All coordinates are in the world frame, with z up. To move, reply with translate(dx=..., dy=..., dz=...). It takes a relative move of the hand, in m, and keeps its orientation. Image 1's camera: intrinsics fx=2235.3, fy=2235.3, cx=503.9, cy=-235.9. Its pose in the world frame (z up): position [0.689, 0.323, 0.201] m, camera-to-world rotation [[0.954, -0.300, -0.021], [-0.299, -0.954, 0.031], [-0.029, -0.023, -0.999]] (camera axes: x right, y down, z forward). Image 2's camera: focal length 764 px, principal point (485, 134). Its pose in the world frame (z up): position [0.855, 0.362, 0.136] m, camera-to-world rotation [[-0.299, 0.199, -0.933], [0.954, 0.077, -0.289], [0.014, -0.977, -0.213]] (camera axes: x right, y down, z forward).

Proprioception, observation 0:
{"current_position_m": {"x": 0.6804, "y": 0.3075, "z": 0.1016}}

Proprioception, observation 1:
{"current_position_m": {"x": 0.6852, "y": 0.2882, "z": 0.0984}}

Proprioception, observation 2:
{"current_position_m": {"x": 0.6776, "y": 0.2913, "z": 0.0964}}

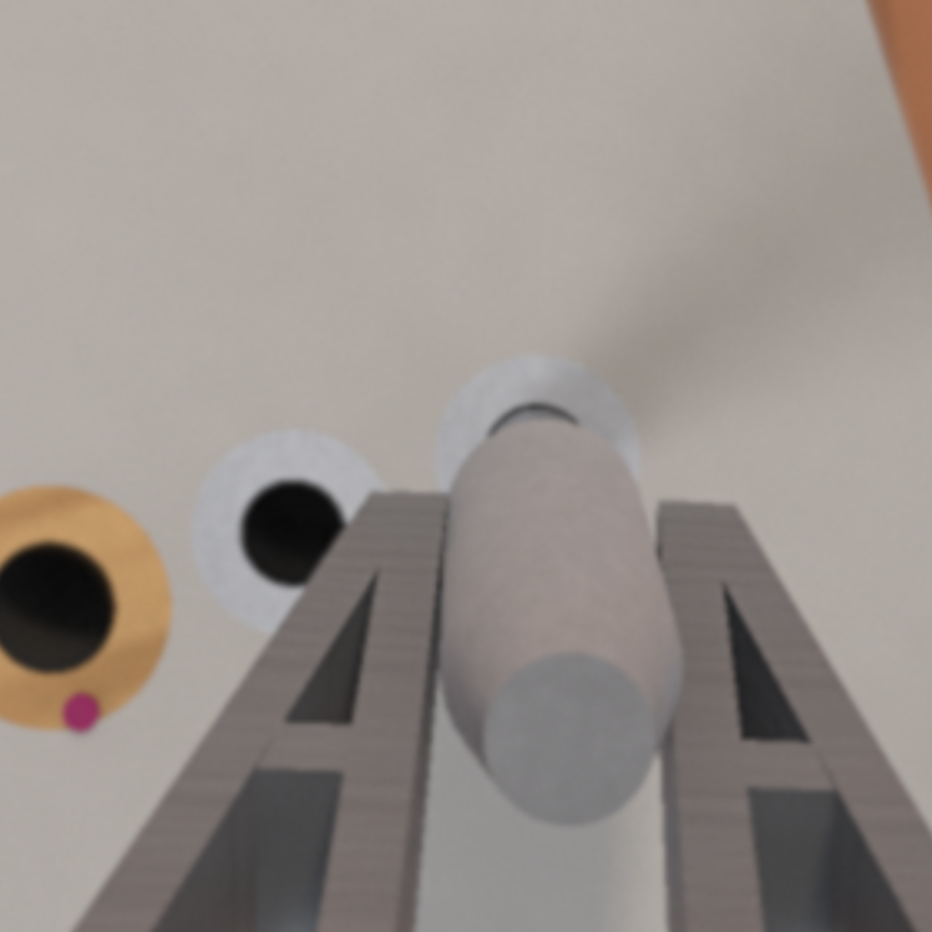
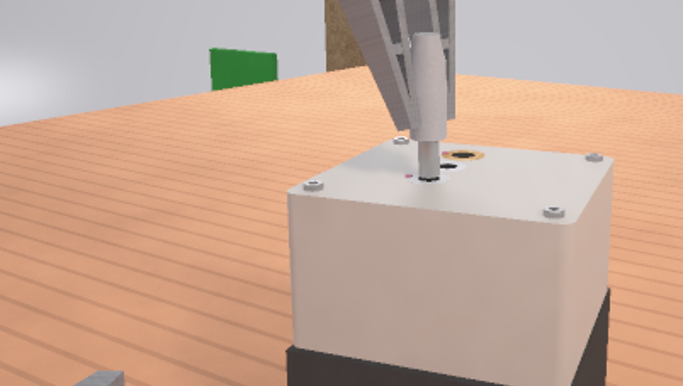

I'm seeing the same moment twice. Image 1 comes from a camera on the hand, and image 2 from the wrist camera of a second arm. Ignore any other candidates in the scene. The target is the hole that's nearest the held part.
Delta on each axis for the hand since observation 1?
{"x": -0.0076, "y": 0.0031, "z": -0.0020}
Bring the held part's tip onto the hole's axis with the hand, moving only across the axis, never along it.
translate(dx=0.0000, dy=-0.0001, dz=0.0000)
